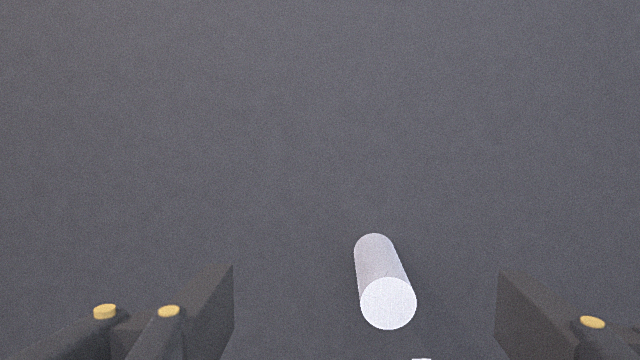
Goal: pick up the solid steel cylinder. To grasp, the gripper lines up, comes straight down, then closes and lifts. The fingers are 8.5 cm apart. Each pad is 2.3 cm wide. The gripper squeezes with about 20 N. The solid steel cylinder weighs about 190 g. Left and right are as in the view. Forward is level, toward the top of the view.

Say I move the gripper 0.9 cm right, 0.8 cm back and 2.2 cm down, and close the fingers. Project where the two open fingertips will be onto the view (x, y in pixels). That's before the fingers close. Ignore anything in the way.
(271, 291) and (496, 297)

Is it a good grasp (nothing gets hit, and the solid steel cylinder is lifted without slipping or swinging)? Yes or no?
No

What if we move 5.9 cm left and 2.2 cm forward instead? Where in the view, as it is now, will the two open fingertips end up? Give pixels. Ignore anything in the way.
(50, 229) and (311, 234)

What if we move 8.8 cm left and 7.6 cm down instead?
(99, 231) and (263, 235)
